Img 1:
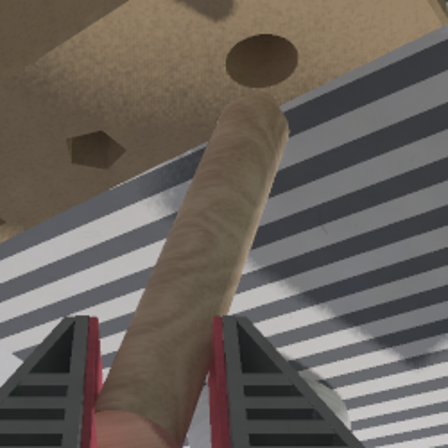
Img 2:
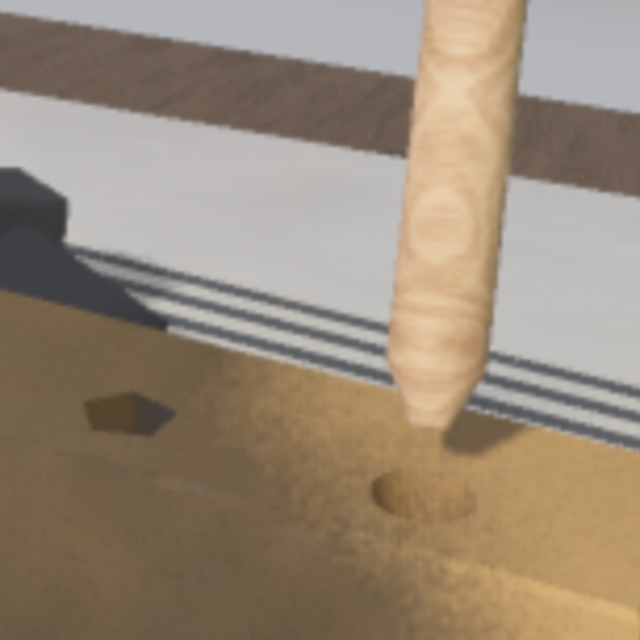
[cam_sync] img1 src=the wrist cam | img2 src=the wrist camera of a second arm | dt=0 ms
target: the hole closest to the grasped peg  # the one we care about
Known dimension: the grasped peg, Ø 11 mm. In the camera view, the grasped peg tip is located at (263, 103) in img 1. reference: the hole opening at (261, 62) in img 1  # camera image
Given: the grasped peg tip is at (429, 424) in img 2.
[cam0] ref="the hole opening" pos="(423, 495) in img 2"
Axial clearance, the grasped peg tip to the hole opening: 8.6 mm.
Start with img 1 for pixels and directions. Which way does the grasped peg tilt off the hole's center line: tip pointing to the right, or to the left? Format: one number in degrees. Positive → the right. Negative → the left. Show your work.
Tip at (263, 103)
50 mm back along its center line: (172, 338)
If it were straight, that would be at (283, 398)
The difference has a component of 101.9 px to the left
At about 7.9 px/mm, that's 101.9 / 7.9 = 12.9 mm
Its back end leans asin(12.9 / 50) = 15° that way, so its tip points to the right
Answer: 15
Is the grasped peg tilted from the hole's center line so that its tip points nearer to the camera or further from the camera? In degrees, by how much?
further, 16 degrees
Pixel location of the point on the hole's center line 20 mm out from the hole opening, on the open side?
(268, 161)
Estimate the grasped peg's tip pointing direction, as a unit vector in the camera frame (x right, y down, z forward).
[0.30, -0.75, 0.59]
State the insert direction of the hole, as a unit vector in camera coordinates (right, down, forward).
[0.00, -0.90, 0.43]
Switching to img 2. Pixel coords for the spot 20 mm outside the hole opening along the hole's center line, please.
(442, 330)
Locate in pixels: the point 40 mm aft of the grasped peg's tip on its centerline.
(470, 57)
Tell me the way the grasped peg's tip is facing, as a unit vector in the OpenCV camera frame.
[-0.11, 0.99, 0.00]
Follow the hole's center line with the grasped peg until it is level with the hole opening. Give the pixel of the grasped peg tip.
(421, 494)
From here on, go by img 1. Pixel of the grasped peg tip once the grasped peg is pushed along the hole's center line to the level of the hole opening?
(260, 62)
